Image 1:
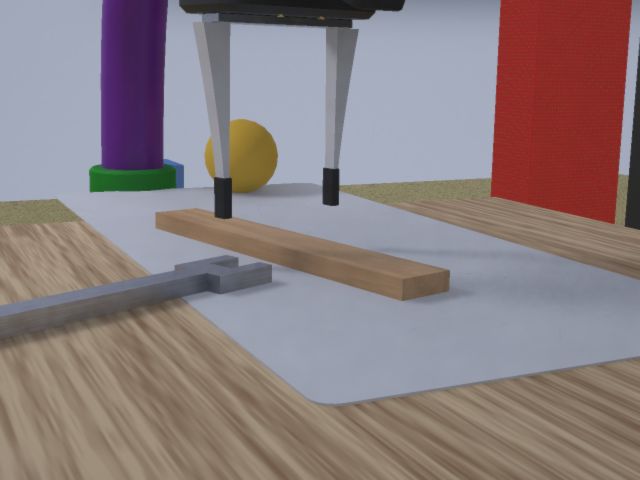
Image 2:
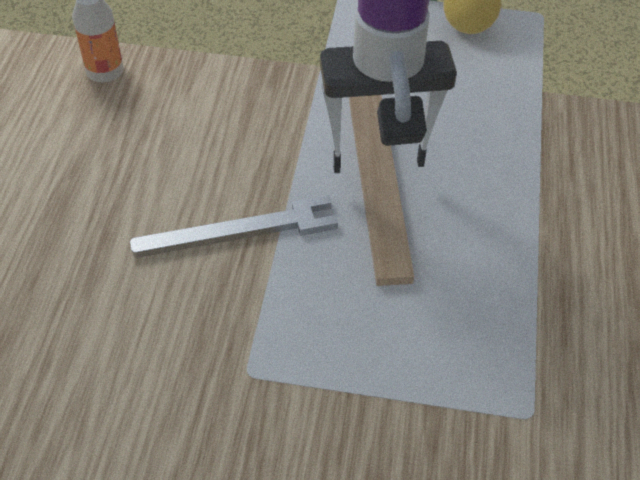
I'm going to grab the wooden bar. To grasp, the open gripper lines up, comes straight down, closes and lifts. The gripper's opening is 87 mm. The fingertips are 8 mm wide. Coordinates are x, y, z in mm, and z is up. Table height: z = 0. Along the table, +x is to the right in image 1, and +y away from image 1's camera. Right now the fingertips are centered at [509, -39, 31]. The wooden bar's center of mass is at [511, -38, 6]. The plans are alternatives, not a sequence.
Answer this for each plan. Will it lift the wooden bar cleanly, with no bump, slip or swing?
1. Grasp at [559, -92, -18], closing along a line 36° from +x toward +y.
No.
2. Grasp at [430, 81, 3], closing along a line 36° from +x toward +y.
No.
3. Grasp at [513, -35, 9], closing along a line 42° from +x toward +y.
Yes.
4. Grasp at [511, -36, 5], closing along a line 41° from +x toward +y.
Yes.
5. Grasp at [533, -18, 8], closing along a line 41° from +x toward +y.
No.
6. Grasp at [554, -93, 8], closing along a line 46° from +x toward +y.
Yes.
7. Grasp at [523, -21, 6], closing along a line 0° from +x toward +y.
No.
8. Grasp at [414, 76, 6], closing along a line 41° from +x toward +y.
No.
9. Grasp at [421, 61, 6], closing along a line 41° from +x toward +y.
Yes.
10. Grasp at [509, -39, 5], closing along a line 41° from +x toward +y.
Yes.
